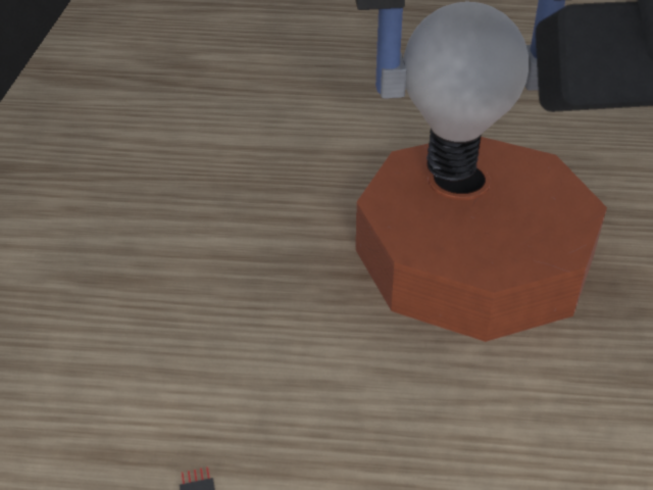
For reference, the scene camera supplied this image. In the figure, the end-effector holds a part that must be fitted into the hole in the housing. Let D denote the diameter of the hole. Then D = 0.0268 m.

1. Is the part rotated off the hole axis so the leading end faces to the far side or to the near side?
Far side

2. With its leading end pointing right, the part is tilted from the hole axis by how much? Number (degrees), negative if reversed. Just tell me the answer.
-1

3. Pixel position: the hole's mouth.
(459, 178)

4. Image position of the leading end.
(451, 166)

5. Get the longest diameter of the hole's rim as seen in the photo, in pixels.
53

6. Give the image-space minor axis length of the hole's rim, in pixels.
31

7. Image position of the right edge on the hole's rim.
(485, 180)

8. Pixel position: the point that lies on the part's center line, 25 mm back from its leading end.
(456, 126)

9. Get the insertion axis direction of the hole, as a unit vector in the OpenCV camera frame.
[0.01, 0.75, 0.67]

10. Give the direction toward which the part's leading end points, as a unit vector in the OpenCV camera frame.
[0.00, 0.71, 0.71]

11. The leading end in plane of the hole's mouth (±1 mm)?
No

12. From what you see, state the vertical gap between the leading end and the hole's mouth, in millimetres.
7.4

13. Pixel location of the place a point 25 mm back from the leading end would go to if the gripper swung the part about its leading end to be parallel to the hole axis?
(455, 124)

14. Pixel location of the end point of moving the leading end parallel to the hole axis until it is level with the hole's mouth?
(449, 177)

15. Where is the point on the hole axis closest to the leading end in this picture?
(460, 166)

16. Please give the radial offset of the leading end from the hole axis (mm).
4.9
